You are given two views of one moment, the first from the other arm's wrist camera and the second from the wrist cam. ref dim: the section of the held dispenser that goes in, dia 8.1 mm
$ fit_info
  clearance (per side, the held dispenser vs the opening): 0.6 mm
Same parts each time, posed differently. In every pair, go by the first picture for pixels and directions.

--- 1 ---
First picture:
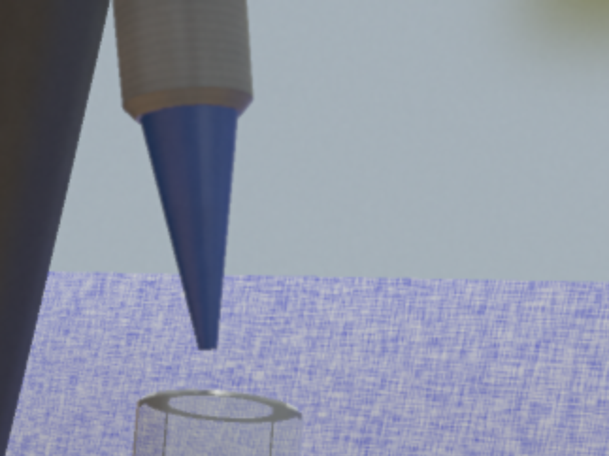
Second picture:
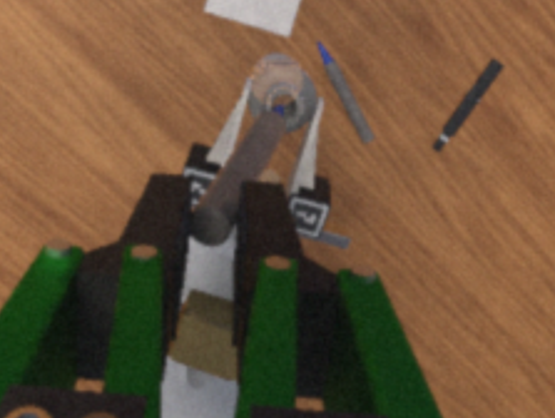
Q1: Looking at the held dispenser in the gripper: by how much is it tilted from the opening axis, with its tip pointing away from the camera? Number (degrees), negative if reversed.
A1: 14.5

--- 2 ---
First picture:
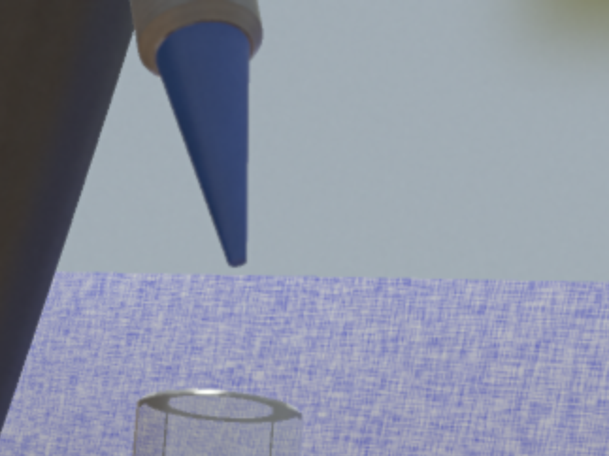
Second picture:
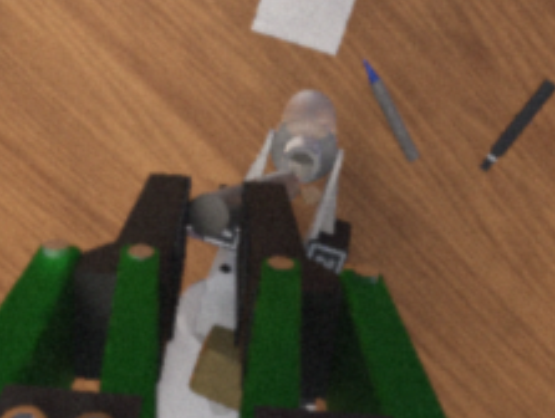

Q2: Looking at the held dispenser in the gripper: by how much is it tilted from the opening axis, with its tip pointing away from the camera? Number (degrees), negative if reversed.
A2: -5.5

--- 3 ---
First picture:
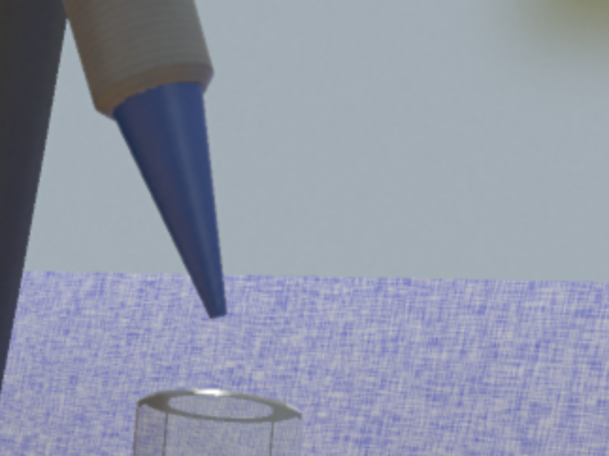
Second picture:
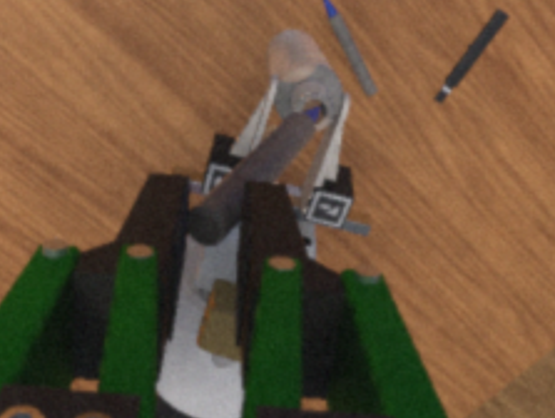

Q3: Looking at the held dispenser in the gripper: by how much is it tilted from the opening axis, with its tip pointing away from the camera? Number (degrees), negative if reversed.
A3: 11.1
